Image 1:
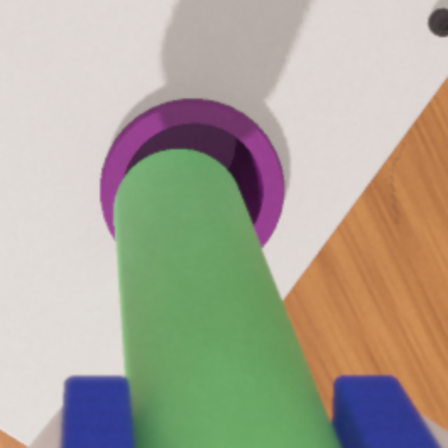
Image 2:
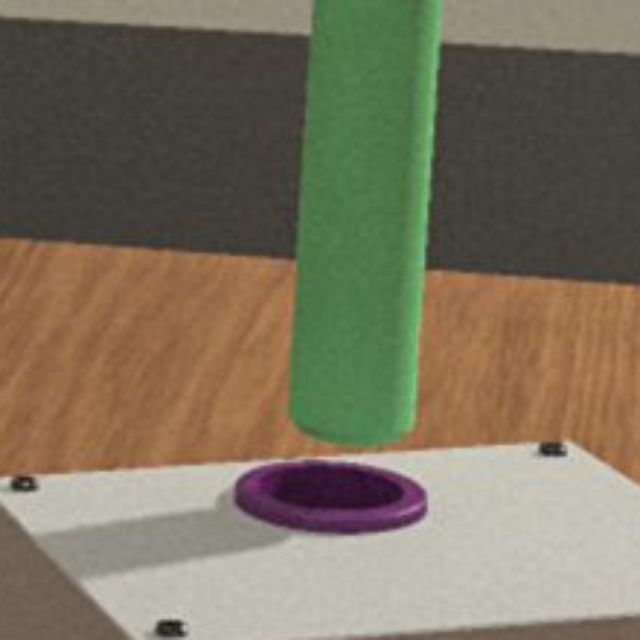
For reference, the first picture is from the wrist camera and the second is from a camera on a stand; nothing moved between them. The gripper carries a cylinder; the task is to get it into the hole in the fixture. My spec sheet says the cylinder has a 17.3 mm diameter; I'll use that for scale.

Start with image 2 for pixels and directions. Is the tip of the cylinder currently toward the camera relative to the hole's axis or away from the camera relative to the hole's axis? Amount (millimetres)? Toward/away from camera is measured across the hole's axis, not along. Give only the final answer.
1.7 mm toward
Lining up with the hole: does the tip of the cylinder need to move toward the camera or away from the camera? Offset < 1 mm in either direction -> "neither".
away
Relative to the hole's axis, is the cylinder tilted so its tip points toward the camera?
yes
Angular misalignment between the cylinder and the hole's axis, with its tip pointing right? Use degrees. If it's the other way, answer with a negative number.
-1
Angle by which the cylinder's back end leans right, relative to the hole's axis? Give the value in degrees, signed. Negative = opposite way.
+1
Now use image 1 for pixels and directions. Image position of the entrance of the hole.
(192, 193)
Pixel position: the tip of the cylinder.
(176, 206)
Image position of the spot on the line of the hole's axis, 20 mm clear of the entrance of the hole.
(205, 231)
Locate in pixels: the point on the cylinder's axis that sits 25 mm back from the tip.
(191, 271)
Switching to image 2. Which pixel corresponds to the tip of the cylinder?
(349, 433)
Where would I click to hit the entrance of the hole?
(330, 488)
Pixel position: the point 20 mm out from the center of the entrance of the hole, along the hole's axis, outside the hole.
(336, 347)
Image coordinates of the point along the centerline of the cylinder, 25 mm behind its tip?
(360, 254)
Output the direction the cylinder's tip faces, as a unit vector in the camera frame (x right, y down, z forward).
[-0.05, 0.99, 0.09]
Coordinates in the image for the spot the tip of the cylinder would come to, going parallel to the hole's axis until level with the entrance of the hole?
(346, 492)
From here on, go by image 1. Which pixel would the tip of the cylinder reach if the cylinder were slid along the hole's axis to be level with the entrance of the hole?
(172, 191)
